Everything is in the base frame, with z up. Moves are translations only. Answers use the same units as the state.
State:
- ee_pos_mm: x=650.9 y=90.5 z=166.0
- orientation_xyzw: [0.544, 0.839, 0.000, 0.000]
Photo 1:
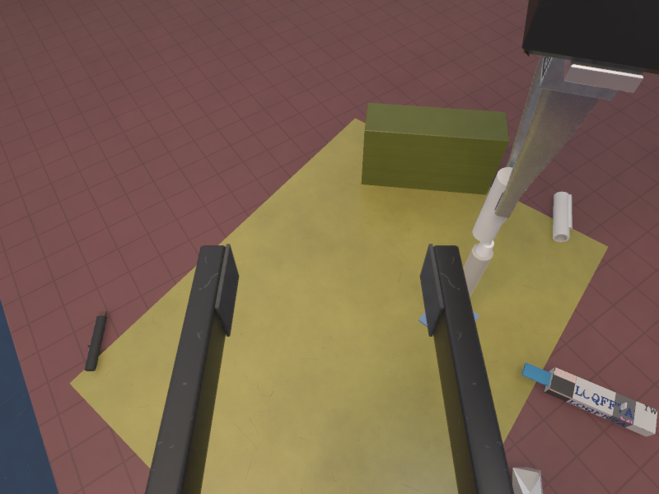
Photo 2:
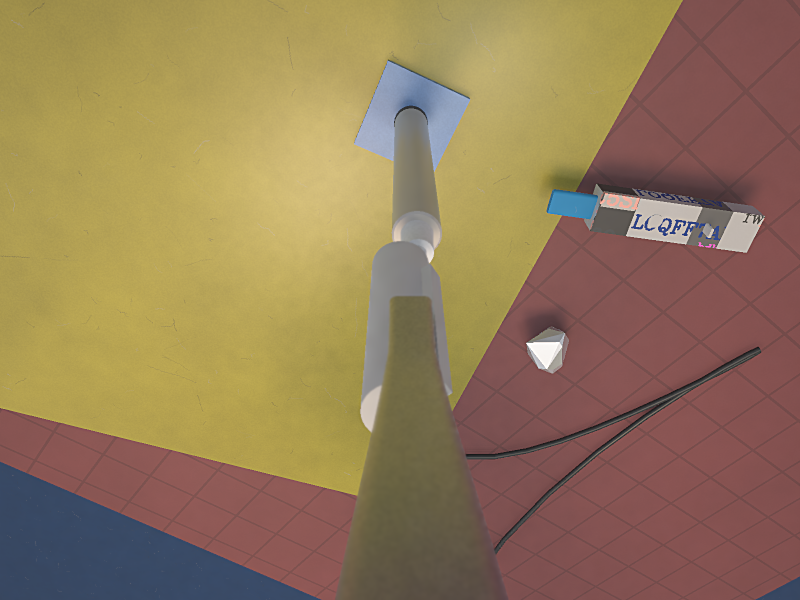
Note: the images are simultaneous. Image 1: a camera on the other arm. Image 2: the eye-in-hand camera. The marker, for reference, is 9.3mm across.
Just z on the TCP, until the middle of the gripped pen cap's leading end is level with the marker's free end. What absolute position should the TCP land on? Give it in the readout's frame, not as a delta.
x=650.9 y=90.5 z=165.4
